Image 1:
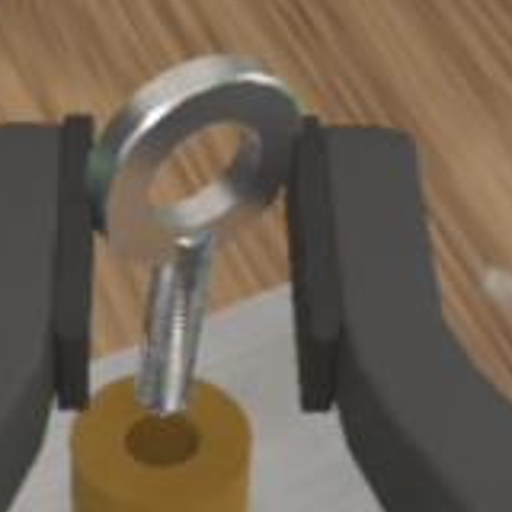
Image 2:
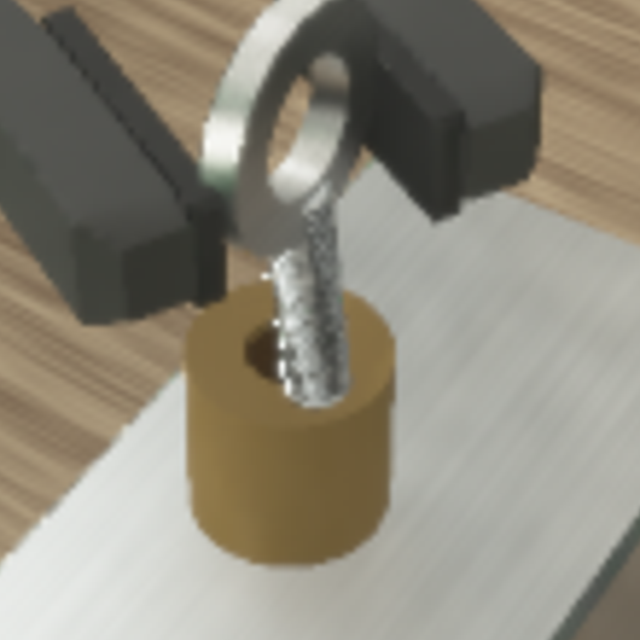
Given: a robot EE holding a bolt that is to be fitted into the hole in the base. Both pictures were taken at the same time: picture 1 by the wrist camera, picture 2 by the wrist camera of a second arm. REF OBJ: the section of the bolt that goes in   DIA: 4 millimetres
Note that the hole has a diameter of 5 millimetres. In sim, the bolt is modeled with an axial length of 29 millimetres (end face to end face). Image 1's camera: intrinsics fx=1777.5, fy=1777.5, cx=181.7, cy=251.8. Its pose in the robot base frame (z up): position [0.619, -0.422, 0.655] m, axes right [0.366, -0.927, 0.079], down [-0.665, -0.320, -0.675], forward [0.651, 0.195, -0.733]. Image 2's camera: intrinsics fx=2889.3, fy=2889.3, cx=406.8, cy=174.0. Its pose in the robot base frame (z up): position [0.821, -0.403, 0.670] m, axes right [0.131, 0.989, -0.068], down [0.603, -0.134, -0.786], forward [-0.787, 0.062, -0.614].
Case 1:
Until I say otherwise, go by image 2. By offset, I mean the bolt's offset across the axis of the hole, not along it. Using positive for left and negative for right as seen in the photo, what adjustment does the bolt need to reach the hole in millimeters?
+2 mm
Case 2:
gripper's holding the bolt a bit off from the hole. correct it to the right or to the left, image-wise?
to the left
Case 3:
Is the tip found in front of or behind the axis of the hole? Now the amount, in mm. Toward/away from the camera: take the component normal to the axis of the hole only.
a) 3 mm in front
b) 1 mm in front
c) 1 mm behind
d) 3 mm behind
a
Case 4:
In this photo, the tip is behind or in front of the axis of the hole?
In front
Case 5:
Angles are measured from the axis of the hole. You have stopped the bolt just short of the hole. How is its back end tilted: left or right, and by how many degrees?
Left, 5°
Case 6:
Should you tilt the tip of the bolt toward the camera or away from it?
toward
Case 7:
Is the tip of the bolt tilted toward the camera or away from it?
away
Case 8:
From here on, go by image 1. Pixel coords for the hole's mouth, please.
(160, 437)
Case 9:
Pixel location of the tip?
(161, 395)
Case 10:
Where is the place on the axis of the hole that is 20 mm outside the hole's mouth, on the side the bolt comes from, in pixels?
(164, 219)
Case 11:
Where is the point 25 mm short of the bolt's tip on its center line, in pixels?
(202, 117)
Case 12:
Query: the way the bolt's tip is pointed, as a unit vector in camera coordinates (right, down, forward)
[-0.11, 0.74, 0.66]
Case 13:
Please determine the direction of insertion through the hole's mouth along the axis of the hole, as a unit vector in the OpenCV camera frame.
[-0.02, 0.75, 0.67]
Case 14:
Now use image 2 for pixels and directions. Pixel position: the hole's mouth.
(290, 350)
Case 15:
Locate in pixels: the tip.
(318, 385)
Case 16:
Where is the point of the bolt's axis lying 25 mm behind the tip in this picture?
(285, 69)
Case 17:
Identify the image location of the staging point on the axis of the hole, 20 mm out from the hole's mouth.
(291, 94)
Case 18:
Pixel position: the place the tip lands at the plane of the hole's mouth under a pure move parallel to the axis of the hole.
(318, 389)
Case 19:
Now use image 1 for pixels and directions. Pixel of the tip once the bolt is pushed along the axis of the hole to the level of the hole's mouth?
(161, 398)
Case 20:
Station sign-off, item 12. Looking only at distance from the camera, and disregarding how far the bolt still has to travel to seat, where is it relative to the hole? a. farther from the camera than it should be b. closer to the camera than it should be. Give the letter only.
a
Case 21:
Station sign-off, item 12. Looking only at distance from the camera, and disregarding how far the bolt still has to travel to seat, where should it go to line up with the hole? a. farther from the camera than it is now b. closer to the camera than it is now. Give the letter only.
b
